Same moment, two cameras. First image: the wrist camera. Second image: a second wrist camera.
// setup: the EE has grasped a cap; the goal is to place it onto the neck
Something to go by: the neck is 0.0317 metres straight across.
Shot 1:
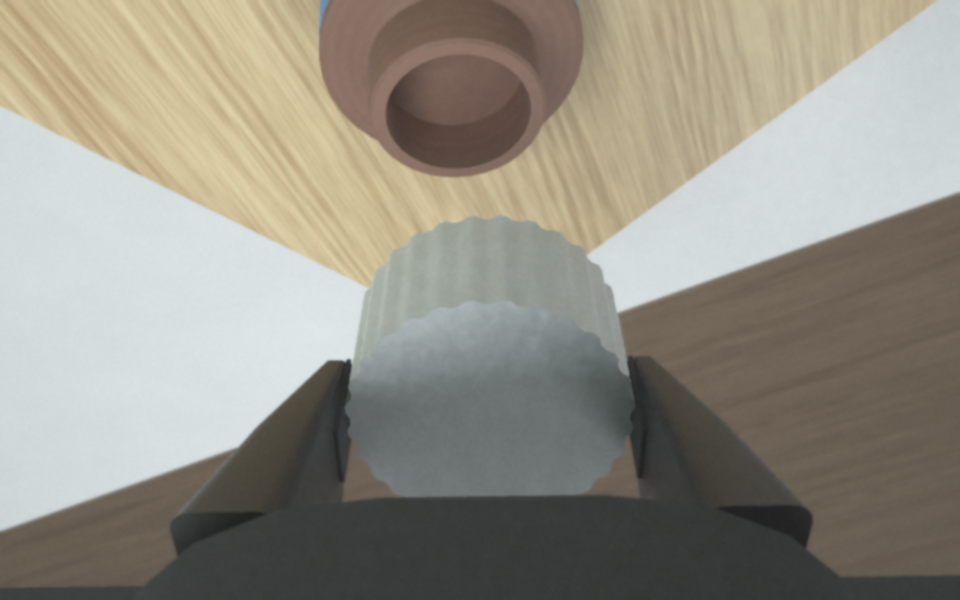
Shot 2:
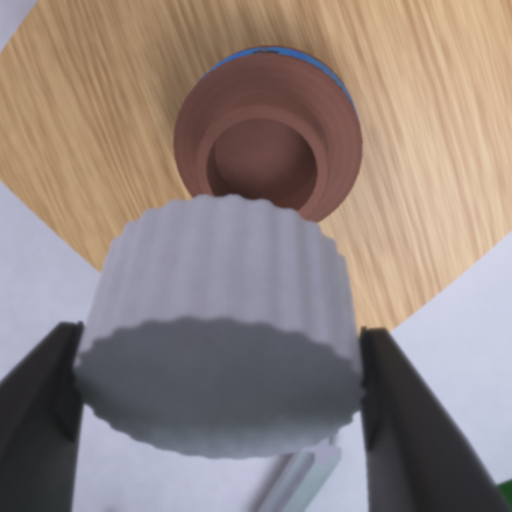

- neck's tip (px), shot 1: (458, 114)
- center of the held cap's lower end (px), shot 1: (489, 326)
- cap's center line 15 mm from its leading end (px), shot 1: (489, 392)
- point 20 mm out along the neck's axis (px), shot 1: (466, 193)
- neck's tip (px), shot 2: (261, 172)
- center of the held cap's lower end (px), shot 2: (226, 288)
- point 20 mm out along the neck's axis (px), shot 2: (252, 207)
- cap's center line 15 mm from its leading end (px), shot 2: (220, 369)
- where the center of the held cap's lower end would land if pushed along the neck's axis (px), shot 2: (256, 174)
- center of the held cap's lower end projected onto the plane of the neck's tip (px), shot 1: (464, 111)

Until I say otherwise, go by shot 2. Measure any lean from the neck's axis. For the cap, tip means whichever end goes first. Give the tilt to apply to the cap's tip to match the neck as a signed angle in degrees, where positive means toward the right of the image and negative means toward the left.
+8.0°

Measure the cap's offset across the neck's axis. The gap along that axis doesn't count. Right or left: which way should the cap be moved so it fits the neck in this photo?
right

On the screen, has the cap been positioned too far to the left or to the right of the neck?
It has been positioned too far to the left.

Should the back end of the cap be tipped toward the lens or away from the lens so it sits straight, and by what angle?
Toward the lens, 14.5°

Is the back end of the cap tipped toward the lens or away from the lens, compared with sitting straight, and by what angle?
Away from the lens, 14.5°

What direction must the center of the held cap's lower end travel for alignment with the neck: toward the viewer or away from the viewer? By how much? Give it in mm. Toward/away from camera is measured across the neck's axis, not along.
1 mm toward
